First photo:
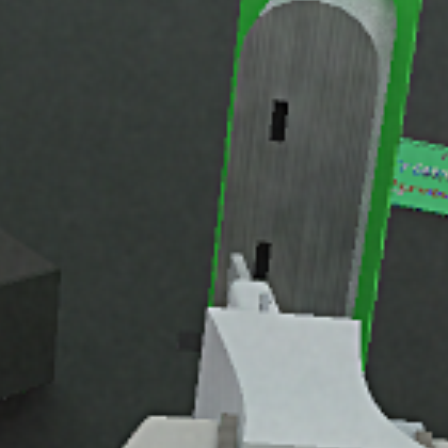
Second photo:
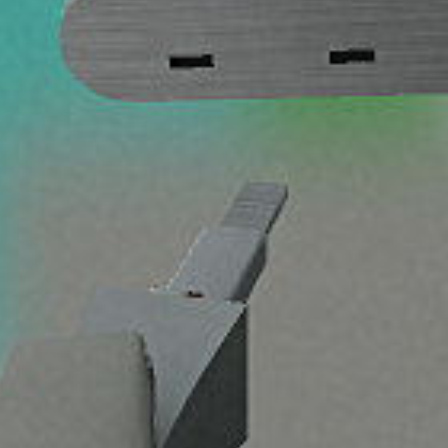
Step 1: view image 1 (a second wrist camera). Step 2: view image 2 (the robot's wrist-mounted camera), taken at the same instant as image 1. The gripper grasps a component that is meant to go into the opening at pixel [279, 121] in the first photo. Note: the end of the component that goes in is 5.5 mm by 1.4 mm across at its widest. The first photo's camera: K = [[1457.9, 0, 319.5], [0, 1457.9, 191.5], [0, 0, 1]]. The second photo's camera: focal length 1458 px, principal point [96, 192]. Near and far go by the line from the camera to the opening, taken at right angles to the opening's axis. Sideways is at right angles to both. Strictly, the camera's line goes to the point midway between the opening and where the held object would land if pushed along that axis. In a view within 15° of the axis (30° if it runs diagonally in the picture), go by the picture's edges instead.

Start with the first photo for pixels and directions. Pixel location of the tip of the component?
[233, 274]
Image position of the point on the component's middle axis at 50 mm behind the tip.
[282, 413]
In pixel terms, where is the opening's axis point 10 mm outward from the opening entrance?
[267, 144]
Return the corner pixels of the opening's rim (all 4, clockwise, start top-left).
[274, 99], [288, 102], [283, 142], [269, 140]
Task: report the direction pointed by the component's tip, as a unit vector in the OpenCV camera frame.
[-0.15, -0.22, 0.96]
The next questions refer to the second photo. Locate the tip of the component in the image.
[267, 187]
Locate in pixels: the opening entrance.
[191, 61]
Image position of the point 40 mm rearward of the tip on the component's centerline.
[178, 346]
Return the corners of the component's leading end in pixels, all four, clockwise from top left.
[246, 181], [289, 185], [289, 195], [246, 190]
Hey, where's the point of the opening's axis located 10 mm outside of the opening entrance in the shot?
[186, 103]
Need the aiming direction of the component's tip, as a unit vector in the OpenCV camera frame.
[0.33, -0.41, 0.85]
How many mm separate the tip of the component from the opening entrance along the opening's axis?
28.5 mm
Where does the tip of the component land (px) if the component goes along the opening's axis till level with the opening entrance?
[273, 59]
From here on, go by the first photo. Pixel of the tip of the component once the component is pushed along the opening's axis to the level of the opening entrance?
[269, 194]
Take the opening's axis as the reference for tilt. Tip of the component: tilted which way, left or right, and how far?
11° to the left
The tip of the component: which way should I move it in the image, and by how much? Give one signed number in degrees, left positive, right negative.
-11°
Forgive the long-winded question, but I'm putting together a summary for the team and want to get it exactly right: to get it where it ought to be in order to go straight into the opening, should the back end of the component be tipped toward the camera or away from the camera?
Away
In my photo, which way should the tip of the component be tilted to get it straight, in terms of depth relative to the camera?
Toward the camera
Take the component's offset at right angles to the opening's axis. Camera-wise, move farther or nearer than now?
Nearer
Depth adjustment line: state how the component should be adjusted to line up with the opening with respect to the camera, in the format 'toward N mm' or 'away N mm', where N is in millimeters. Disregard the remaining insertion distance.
toward 11.1 mm
